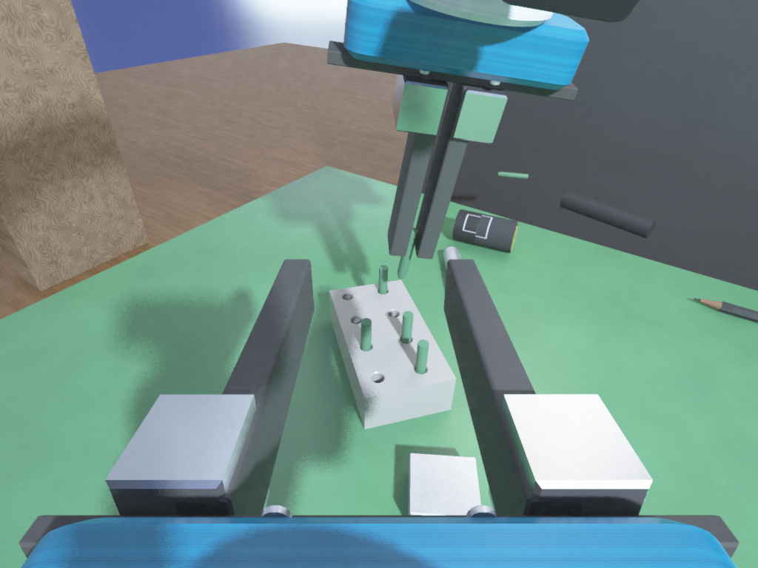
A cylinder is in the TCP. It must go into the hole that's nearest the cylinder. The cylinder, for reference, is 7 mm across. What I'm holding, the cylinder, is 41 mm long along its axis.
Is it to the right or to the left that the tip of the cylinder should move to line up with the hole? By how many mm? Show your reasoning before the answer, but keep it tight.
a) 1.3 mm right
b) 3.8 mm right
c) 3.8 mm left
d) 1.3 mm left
Leading end at (401, 276), hole at (393, 313)
Gap along the axis ≈ 33.5 mm
Pushed straight in, it lands at (398, 313)
Its miss has a component of 5.1 px to the right
Scale that way ≈ 1.34 px/mm
Offset = 5.1 / 1.34 = 3.8 mm
=> c

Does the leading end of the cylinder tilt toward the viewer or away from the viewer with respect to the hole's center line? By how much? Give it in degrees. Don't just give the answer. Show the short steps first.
If it were straight, the cylinder would be seen about 55° from end-on
It's seen about 49° from end-on
Its back end leans 55 - 49 = 6° toward the viewer, so its leading end points away from the viewer
=> away, 6°

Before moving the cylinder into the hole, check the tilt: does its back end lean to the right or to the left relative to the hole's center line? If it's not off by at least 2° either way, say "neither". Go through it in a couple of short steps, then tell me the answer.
Leading end at (401, 276)
30 mm back along its center line: (409, 243)
If it were straight, that would be at (403, 240)
The difference has a component of 6.4 px to the right
At about 1.52 px/mm, that's 6.4 / 1.52 = 4.2 mm
Its back end leans asin(4.2 / 30) = 8° that way, so its leading end points to the left
=> right

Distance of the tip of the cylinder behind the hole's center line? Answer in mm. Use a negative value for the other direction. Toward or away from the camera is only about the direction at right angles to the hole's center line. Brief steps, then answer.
Leading end at (401, 276), hole at (393, 313)
Gap along the axis ≈ 33.5 mm
Pushed straight in, it lands at (398, 313)
Its miss has a component of 0.0 px toward the viewer
Scale that way ≈ 0.86 px/mm
Offset = 0.0 / 0.86 = 0.0 mm
=> 0.0

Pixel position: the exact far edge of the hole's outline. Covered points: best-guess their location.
(394, 309)

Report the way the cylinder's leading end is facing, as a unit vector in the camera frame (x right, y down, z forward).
[-0.15, 0.73, 0.67]

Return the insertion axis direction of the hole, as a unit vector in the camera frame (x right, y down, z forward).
[-0.02, 0.81, 0.59]

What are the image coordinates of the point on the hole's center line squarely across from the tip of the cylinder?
(395, 276)
